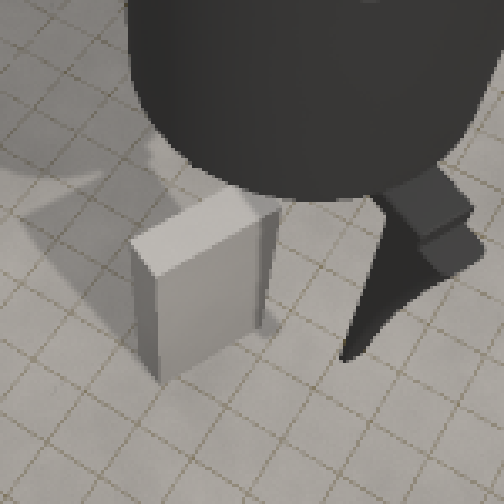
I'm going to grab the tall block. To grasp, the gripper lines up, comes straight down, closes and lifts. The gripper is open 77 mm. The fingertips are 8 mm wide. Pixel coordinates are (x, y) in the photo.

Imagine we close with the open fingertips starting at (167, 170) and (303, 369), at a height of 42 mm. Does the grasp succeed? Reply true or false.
true
